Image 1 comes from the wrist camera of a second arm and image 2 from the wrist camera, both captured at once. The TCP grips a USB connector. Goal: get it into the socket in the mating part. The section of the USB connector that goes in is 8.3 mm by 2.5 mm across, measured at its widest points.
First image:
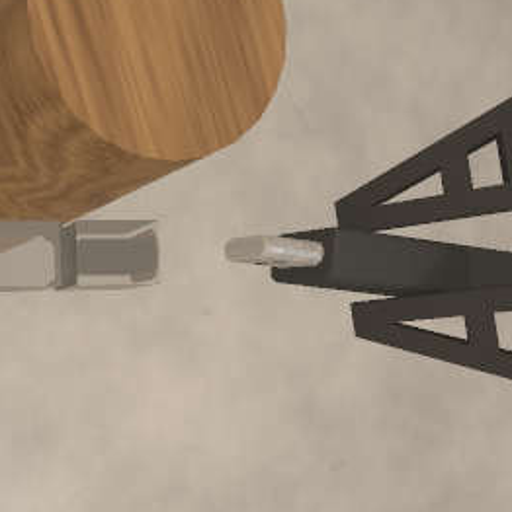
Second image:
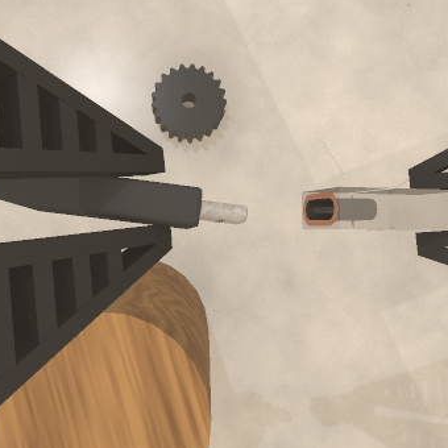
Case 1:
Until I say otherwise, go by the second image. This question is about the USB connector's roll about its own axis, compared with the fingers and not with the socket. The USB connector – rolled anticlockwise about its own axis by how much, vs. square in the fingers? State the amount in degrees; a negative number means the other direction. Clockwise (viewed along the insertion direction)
3

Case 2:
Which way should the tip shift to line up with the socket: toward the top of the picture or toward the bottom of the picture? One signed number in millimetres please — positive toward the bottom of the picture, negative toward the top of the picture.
-1

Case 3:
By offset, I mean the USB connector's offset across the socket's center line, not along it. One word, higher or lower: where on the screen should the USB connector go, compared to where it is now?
higher

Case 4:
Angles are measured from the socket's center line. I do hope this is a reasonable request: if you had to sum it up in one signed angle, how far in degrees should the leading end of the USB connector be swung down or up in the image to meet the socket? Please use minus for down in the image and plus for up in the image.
+6°

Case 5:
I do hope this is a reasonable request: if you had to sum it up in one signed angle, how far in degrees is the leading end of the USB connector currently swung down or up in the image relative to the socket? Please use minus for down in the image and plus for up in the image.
-6°

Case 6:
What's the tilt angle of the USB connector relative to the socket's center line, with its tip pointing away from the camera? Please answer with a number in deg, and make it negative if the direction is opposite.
-8

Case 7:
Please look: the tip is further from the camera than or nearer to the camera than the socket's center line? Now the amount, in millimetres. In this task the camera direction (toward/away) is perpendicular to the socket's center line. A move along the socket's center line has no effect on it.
Further, 2 mm

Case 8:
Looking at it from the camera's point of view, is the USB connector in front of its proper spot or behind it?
behind
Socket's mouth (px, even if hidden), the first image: [141, 257]
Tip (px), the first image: [243, 248]
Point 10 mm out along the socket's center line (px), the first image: [236, 255]
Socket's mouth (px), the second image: [319, 209]
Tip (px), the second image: [242, 215]
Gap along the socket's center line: 12 mm
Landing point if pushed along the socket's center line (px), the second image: [312, 216]
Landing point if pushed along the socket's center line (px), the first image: [135, 249]

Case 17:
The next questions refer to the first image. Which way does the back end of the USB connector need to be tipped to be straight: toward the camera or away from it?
The back end needs to be tipped toward the camera.

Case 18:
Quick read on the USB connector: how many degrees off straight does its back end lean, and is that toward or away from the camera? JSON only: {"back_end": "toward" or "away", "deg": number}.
{"back_end": "away", "deg": 7}

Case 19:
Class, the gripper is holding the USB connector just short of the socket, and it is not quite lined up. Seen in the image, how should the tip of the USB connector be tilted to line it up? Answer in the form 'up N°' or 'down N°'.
down 7°

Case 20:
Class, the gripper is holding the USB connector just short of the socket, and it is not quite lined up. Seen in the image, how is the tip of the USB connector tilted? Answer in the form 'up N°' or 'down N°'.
up 7°
